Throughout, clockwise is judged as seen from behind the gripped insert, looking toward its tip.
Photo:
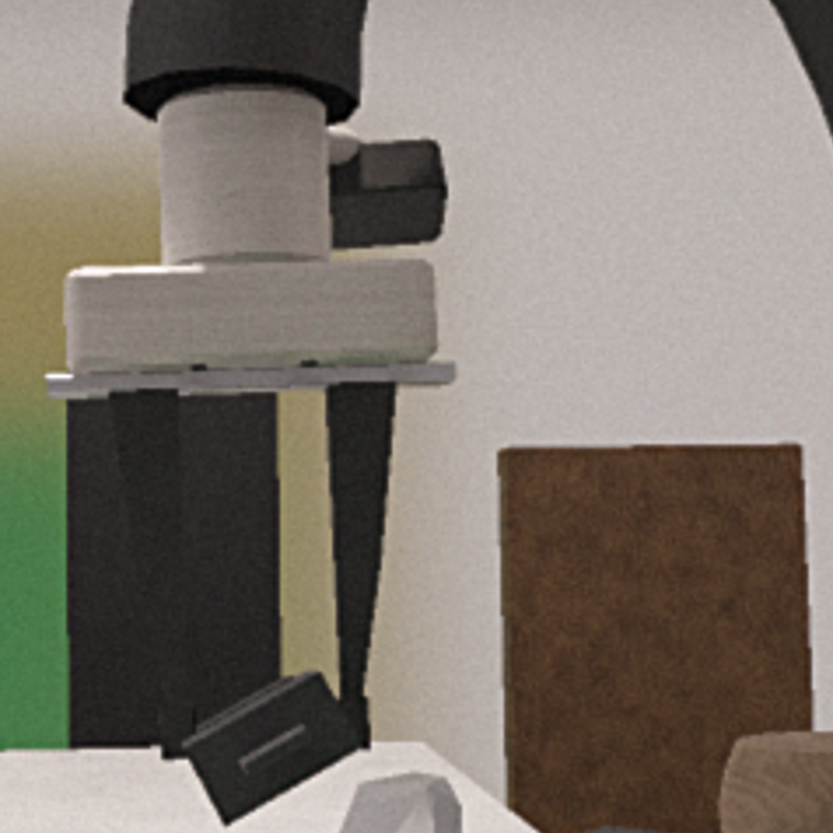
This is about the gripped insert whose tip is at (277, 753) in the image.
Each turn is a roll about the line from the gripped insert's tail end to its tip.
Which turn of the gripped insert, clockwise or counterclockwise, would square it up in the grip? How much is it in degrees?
Counterclockwise, 27 degrees
